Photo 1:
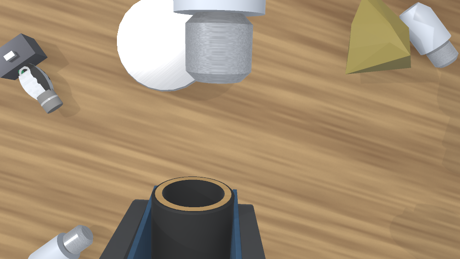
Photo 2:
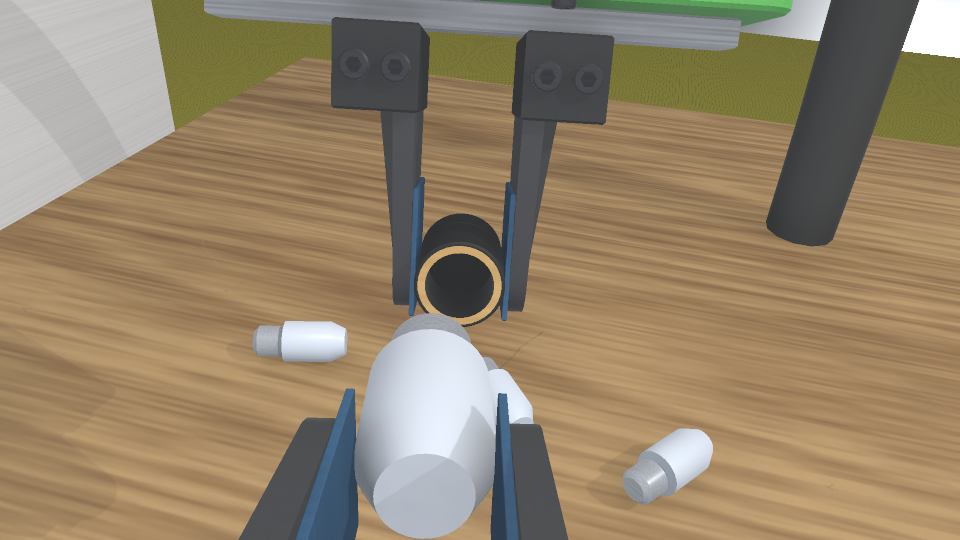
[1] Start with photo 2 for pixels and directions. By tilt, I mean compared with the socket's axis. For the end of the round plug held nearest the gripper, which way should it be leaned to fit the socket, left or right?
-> left
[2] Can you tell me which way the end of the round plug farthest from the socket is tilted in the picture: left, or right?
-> Right
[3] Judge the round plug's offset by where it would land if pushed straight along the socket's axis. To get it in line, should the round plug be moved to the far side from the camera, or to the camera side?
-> To the camera side, 1.7 mm.
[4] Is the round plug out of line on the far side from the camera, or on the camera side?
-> On the far side from the camera, 1.7 mm.
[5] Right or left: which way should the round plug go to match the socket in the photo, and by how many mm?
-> Right, 4.4 mm
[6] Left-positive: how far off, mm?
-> 4.4 mm
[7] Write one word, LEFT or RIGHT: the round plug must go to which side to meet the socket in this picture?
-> RIGHT
